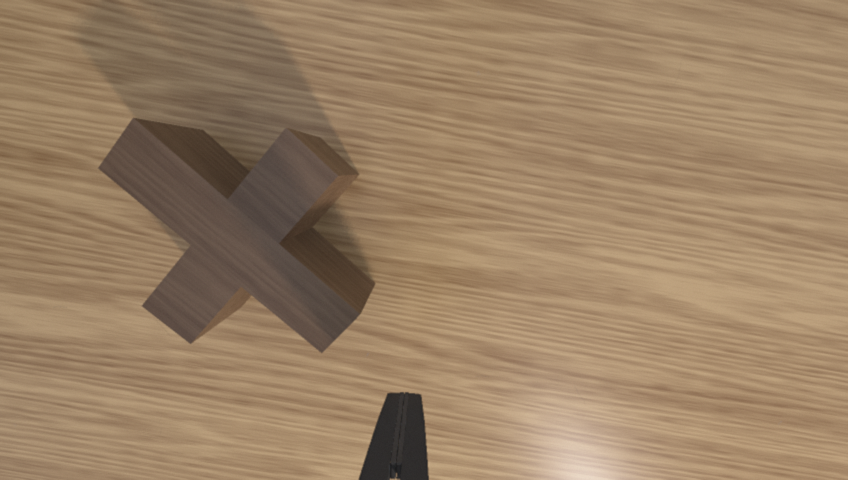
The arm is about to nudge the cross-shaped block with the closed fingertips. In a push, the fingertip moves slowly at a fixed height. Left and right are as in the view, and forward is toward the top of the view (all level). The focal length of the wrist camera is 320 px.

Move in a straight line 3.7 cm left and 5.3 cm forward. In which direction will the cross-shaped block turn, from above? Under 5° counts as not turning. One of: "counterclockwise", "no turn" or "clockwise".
counterclockwise

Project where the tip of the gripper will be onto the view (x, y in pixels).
[308, 277]

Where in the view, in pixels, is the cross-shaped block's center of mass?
[259, 235]

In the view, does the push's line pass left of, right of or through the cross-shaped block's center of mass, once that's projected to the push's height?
Right of it

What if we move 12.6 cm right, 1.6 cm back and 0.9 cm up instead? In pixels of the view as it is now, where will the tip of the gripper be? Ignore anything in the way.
[721, 455]

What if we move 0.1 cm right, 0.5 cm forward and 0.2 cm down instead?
[406, 384]
